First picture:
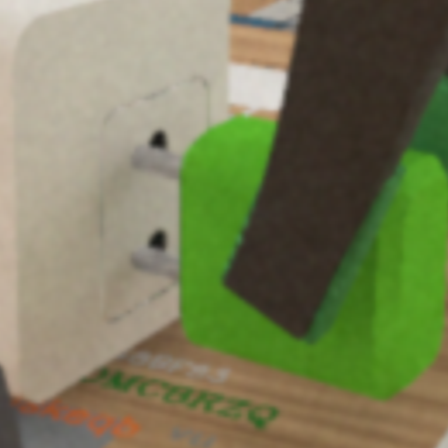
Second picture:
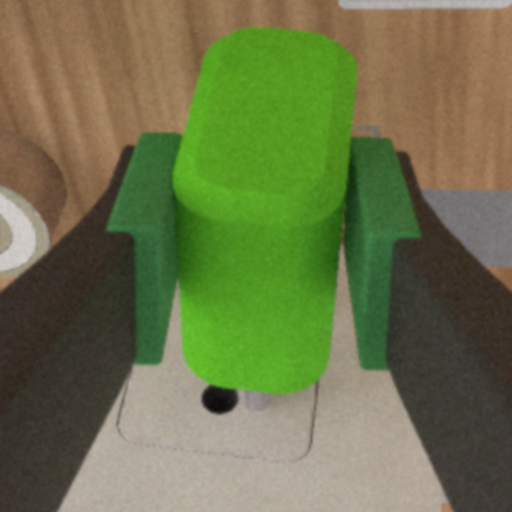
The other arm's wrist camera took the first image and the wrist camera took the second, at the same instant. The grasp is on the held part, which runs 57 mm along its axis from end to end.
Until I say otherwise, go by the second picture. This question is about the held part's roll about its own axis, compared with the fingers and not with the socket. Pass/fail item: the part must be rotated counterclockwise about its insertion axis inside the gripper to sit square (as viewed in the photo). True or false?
True

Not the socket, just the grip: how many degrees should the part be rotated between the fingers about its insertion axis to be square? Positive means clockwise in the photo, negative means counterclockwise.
-6°

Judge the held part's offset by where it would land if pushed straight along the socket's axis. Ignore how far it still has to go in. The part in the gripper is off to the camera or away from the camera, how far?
To the camera, 1 mm.

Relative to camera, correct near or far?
Far

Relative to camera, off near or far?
Near

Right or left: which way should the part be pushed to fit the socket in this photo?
It should be pushed to the left.

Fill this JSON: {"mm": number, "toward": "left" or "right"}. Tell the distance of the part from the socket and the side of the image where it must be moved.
{"mm": 6, "toward": "left"}

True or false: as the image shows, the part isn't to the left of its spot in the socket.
True
